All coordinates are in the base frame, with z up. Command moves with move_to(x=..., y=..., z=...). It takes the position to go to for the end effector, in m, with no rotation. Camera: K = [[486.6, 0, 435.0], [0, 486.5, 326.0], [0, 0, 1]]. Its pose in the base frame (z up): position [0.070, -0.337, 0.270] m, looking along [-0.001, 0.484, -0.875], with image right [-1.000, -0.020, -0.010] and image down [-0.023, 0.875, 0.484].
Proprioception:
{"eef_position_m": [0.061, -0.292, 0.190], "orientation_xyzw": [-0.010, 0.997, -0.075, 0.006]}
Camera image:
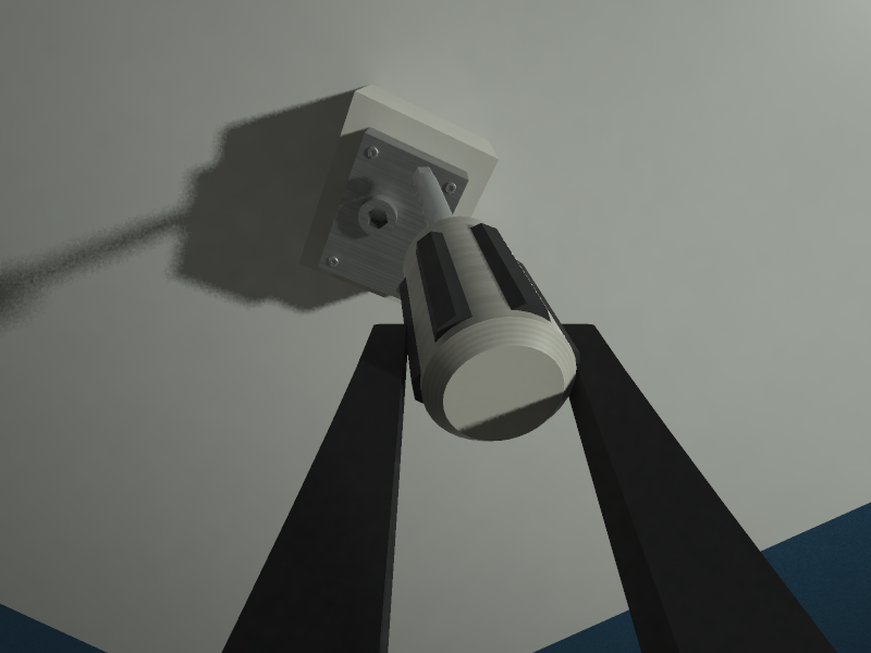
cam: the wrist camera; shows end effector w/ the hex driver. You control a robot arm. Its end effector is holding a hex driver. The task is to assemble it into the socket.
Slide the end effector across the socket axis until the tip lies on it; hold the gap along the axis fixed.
move_to(x=0.080, y=-0.273, z=0.190)
